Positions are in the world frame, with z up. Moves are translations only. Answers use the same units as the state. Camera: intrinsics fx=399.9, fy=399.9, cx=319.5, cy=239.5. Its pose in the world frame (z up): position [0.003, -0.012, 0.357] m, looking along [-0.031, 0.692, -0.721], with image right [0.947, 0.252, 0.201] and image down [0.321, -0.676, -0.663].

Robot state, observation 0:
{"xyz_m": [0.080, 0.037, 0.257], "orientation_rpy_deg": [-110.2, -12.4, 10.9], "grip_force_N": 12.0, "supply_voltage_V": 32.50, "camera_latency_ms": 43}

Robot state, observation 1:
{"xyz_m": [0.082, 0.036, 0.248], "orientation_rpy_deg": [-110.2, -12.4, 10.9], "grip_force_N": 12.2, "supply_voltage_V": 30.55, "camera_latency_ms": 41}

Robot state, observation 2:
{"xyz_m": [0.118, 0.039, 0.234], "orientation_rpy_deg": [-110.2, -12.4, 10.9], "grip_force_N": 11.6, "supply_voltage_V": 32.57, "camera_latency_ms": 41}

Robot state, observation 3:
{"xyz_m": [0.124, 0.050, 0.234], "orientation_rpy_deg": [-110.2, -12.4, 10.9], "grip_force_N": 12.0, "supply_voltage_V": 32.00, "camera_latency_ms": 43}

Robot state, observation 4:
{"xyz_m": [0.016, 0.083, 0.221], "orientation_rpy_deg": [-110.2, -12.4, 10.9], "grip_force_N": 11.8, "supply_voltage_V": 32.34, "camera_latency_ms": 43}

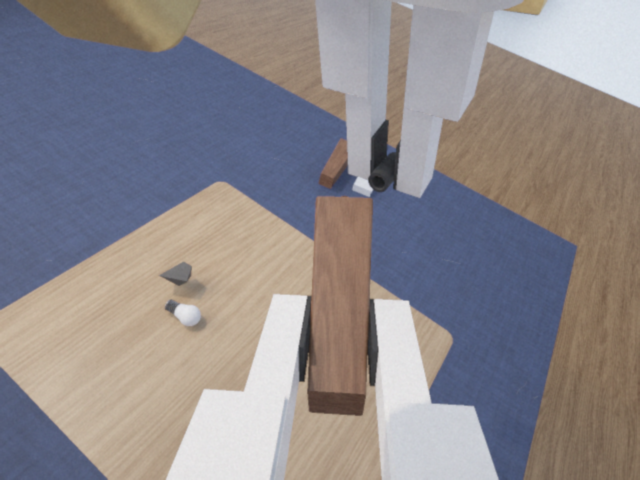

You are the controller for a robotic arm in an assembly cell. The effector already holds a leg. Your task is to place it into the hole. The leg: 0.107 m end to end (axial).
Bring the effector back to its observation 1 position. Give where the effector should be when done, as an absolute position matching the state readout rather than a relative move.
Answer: [0.082, 0.036, 0.248]

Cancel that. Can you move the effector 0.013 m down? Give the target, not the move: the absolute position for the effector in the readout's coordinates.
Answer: [0.016, 0.083, 0.208]

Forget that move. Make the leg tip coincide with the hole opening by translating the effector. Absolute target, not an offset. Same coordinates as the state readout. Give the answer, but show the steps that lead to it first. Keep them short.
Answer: Now at [0.016, 0.083, 0.221]
Move by [0.014, 0.007, 0.012]
x: 0.016 + 0.014 = 0.030
y: 0.083 + 0.007 = 0.090
z: 0.221 + 0.012 = 0.233
So: [0.030, 0.090, 0.233]
